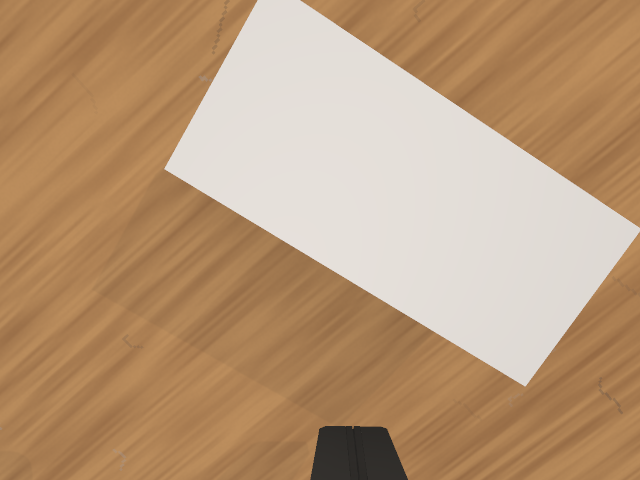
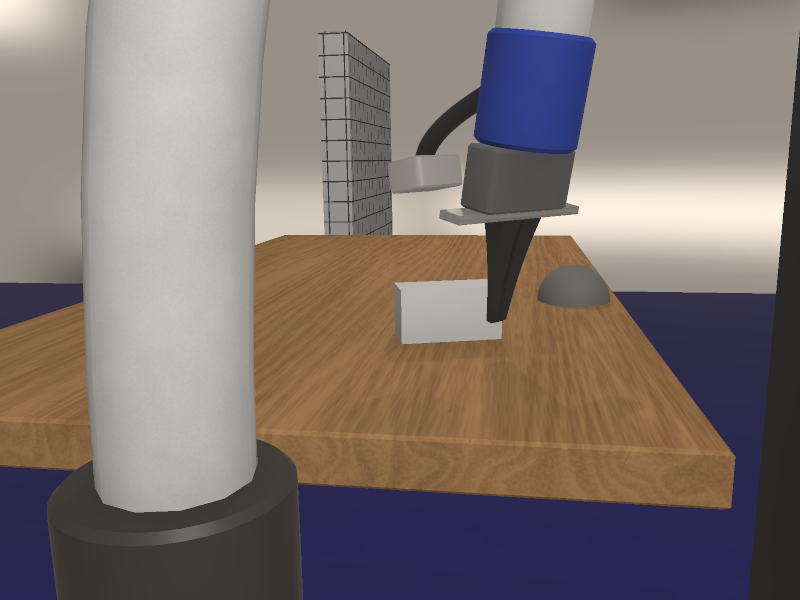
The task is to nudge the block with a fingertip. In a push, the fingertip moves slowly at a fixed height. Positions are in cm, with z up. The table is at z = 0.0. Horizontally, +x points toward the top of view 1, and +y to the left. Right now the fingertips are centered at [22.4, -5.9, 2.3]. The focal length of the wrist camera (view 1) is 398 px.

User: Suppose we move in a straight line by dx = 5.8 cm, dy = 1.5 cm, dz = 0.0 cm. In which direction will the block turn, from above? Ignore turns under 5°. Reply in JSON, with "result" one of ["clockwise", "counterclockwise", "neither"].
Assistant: {"result": "clockwise"}

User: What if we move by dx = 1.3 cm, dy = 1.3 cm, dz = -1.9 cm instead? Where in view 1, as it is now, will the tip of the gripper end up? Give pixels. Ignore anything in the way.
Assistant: [301, 347]

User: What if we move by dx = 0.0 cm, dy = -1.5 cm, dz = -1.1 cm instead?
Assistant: [403, 406]

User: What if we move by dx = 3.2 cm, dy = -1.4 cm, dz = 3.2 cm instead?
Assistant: [466, 371]
